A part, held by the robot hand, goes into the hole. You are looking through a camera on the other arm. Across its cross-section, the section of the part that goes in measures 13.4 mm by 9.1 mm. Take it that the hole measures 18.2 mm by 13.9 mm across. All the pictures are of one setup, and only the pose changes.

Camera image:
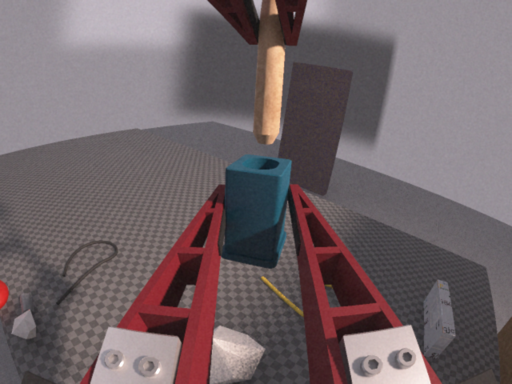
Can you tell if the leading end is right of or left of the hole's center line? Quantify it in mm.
right, 1 mm
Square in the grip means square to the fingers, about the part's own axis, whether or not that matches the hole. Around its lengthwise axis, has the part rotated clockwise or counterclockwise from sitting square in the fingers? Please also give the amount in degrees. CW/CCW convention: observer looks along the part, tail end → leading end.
0°
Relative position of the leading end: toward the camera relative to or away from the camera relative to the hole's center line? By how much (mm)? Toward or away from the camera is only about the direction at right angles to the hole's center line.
toward, 1 mm

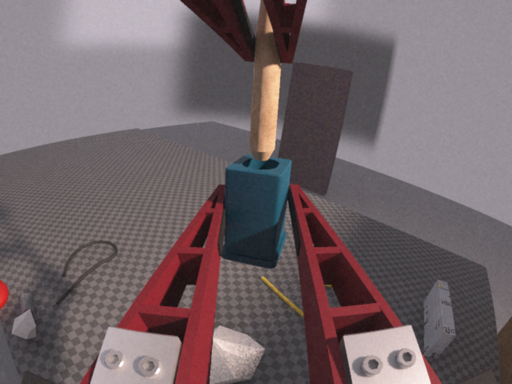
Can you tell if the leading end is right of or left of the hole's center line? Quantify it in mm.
0 mm
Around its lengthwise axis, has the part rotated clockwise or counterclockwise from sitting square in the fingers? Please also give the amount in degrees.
0°
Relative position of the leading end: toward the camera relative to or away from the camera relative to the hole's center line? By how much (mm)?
0 mm

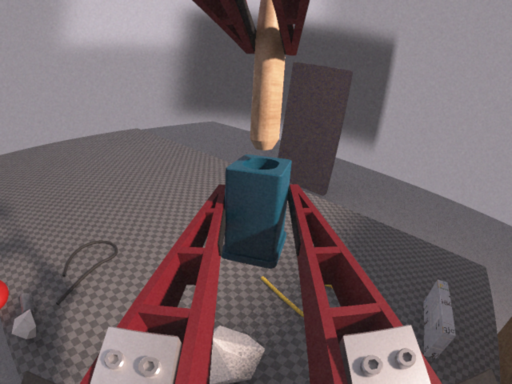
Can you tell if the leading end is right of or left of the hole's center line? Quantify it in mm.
right, 1 mm
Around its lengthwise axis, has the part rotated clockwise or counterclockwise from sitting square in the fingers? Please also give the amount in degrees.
clockwise, 23°
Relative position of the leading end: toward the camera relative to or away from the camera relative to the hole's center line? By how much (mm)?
away, 3 mm

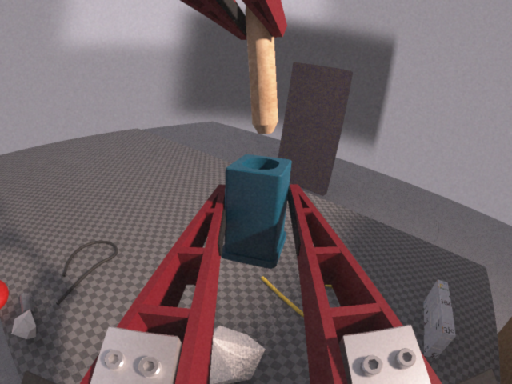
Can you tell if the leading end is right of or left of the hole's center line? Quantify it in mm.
right, 1 mm
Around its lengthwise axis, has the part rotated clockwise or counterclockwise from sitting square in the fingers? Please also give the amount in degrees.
counterclockwise, 17°
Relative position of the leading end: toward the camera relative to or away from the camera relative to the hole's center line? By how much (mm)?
away, 4 mm

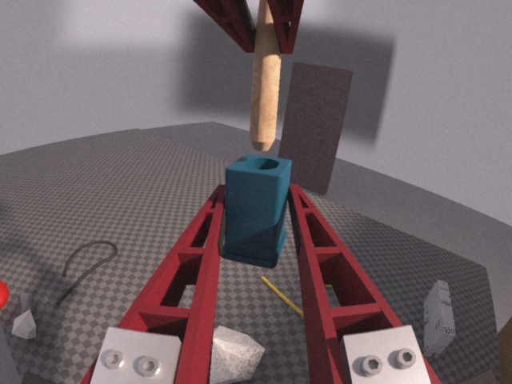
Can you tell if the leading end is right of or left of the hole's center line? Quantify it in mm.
0 mm
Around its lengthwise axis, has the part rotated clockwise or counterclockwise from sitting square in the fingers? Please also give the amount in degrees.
0°
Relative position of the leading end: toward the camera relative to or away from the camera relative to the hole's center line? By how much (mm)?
0 mm
